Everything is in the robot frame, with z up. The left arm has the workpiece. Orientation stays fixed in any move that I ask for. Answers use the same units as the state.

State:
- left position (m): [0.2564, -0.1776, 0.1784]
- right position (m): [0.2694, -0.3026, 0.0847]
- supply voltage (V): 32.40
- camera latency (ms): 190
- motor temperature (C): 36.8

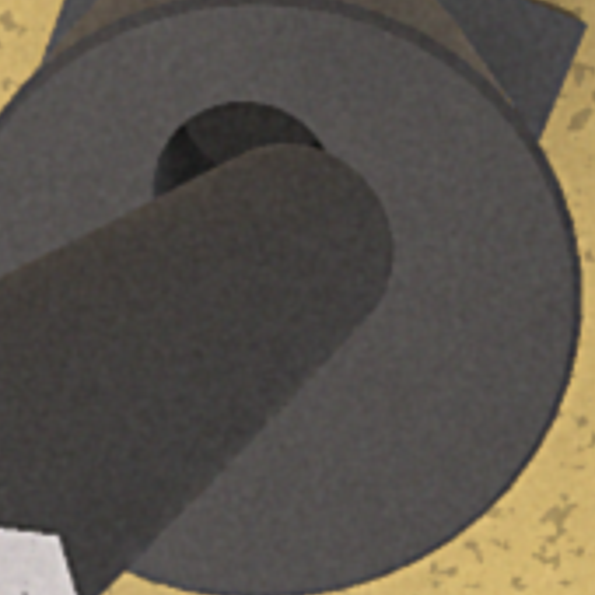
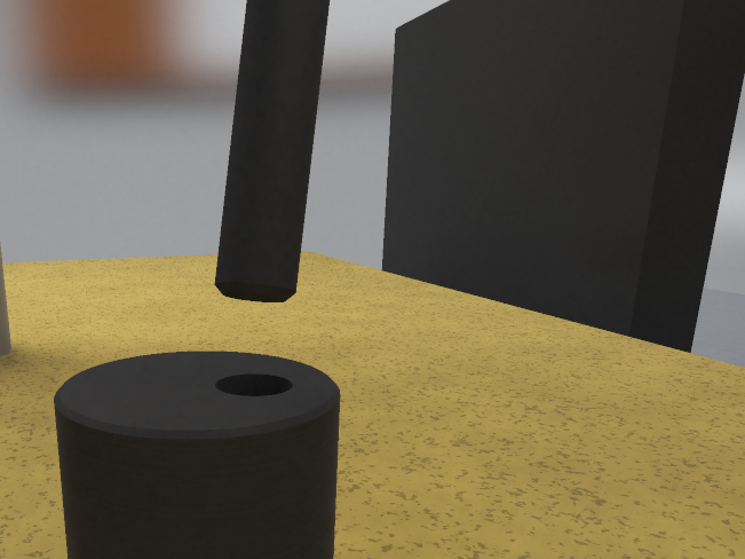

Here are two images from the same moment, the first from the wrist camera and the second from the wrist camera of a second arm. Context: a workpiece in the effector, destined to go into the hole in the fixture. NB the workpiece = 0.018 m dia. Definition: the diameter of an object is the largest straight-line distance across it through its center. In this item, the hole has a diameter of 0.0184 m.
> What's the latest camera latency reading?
190 ms

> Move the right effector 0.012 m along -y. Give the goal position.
[0.2694, -0.3146, 0.0847]
